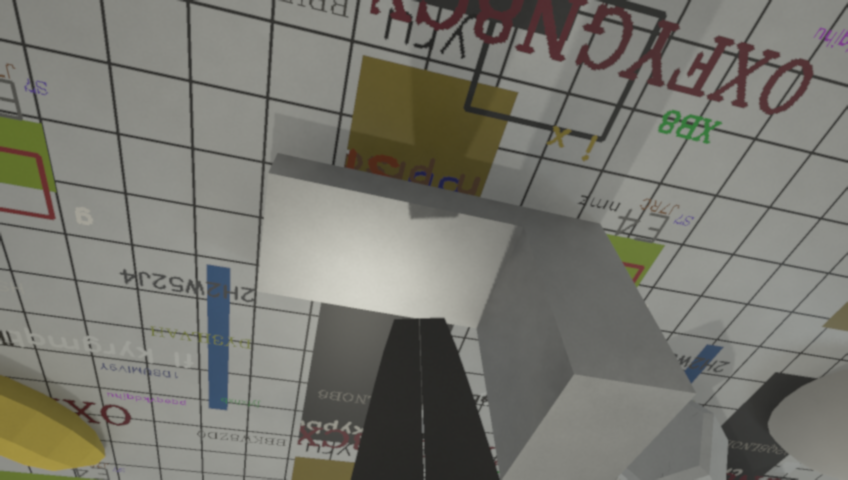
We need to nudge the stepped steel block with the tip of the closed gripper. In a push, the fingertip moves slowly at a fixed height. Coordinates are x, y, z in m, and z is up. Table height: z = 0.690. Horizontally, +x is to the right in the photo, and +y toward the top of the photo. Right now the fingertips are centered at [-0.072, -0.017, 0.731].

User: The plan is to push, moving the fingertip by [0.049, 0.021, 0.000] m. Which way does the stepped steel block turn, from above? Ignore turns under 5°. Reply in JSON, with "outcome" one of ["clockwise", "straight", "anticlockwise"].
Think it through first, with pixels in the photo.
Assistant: The push goes from [419, 332] to [602, 273].
In the photo, it goes mostly right.
The center of mass is at [499, 307]. Projected to the push's height, it's at [506, 341].
The push's line passes above the center of mass.
Pushing right, above the center of mass, turns it clockwise.
Answer: {"outcome": "clockwise"}

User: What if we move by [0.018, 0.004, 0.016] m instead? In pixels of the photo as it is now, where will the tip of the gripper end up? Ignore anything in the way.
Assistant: [488, 367]

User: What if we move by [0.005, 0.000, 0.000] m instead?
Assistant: [436, 331]

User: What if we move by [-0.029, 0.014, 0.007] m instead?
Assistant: [309, 317]

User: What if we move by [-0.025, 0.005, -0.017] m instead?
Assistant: [338, 281]

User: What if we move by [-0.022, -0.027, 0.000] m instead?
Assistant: [350, 392]

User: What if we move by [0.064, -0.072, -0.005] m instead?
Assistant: [584, 446]

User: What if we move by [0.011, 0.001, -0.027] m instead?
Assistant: [450, 270]

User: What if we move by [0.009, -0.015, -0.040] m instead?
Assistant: [442, 281]
